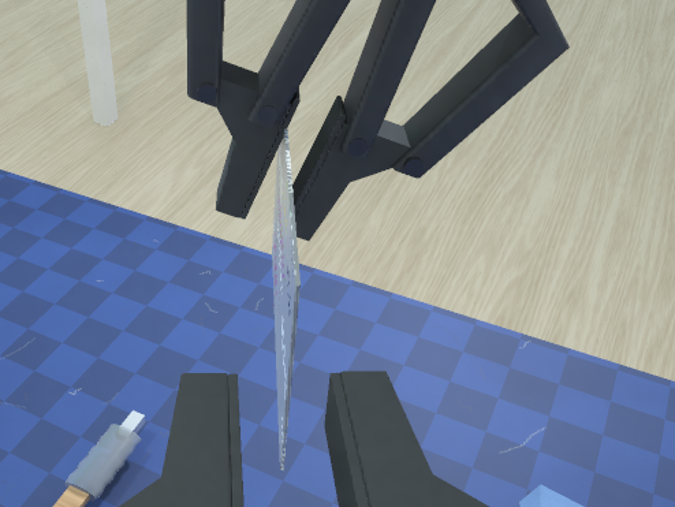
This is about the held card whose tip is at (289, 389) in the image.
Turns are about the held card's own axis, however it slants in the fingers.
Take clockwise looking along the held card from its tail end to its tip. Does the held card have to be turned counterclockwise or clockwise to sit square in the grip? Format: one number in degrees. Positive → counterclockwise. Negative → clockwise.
20

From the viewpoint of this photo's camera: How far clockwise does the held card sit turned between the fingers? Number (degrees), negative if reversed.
-20

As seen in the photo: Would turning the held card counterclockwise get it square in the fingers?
no

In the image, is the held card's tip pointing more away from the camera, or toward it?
toward
